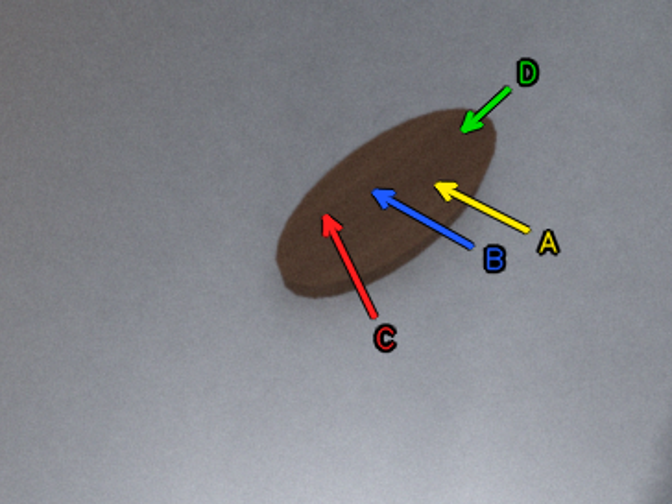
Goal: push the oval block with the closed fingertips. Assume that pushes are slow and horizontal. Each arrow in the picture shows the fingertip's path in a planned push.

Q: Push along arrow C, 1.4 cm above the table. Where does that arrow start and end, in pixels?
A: From [373, 315] to [326, 217]

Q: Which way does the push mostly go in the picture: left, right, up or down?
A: up

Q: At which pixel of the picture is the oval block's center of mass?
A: [385, 206]

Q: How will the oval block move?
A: It slides, and turns clockwise by about 35° (seen from above).
